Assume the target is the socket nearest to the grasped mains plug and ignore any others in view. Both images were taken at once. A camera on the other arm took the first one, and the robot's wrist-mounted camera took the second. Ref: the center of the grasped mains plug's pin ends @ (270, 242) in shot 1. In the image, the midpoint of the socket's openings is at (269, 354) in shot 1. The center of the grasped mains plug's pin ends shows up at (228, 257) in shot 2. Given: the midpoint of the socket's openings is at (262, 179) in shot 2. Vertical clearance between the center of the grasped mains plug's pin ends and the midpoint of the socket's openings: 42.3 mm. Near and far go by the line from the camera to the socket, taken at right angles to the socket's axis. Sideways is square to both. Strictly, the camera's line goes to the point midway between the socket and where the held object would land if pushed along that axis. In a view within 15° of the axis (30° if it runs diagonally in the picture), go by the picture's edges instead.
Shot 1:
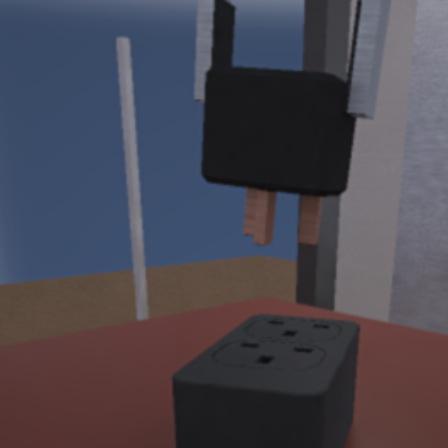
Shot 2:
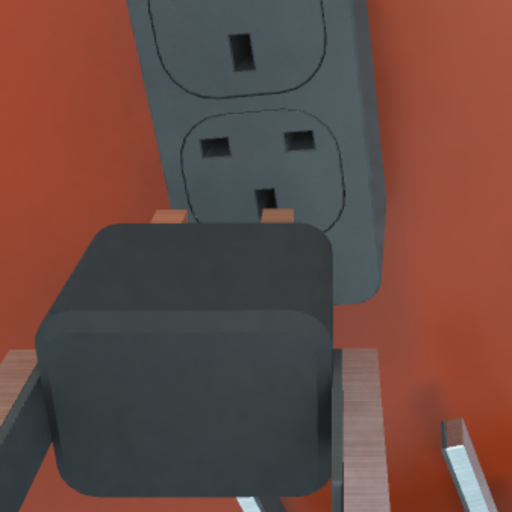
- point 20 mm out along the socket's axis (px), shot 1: (270, 303)
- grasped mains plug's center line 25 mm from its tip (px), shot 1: (277, 168)
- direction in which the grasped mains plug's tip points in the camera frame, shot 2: [0.01, -0.40, 0.92]
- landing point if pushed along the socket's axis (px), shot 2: (262, 180)
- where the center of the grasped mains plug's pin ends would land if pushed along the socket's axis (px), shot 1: (269, 354)
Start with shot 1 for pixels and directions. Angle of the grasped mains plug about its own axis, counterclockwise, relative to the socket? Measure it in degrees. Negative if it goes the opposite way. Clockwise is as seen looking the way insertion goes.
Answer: -6
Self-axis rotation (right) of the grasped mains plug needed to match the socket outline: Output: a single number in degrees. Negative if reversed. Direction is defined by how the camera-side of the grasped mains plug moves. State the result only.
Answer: 6
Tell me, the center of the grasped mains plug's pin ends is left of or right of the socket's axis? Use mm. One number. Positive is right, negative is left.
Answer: 0
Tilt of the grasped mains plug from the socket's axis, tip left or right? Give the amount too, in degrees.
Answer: left, 5°
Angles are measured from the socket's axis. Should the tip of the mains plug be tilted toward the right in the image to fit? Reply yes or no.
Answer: yes
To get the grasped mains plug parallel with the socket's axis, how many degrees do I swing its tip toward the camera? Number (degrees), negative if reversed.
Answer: 1
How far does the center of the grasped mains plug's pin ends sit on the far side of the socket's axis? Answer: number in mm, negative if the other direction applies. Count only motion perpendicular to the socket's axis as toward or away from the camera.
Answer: 0
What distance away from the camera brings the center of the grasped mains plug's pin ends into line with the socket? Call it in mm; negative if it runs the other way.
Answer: 0
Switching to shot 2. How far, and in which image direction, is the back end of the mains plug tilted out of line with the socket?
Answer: 4° to the right
